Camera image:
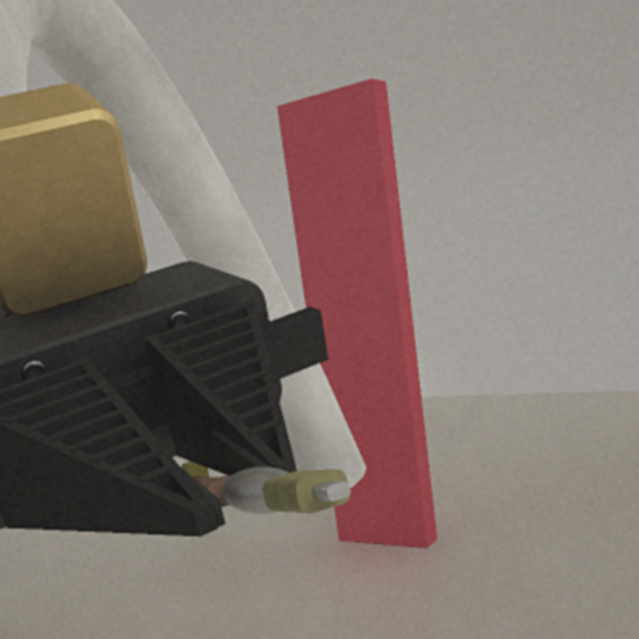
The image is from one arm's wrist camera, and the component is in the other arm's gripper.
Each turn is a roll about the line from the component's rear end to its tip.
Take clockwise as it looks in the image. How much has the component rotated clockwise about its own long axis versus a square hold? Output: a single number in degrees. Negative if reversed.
9
